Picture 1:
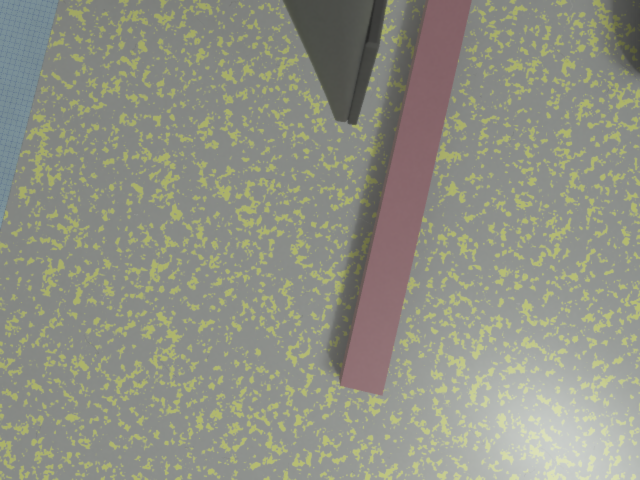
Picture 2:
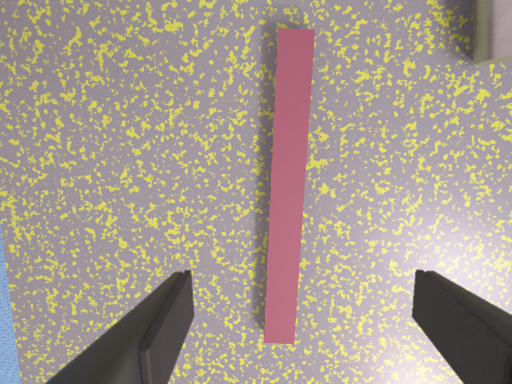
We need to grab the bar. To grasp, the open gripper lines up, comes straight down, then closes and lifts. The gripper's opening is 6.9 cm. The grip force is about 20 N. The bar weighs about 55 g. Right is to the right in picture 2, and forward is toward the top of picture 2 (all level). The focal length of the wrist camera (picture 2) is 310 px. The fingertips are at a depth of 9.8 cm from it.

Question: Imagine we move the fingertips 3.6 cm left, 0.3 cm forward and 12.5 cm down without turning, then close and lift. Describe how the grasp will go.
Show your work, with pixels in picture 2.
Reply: Open fingertips: [184, 198] and [281, 197]
Their height above the table: 0.6 cm
Way in: a finger hits the bar at [283, 187].
Answer: A finger hits the bar on the way in.

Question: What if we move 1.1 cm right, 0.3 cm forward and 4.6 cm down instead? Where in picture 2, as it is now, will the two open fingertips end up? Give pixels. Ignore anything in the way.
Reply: [240, 237] and [392, 235]

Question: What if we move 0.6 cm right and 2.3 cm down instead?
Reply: [222, 263] and [402, 262]
